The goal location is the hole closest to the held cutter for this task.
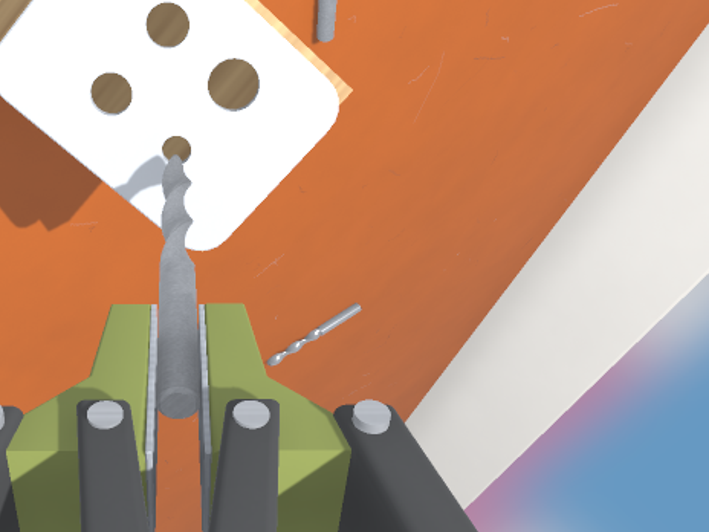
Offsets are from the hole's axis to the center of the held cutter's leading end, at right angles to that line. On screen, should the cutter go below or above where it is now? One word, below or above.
above
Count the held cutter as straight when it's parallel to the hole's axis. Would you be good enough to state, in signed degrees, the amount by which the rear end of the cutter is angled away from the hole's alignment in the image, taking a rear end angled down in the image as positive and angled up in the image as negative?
+13°
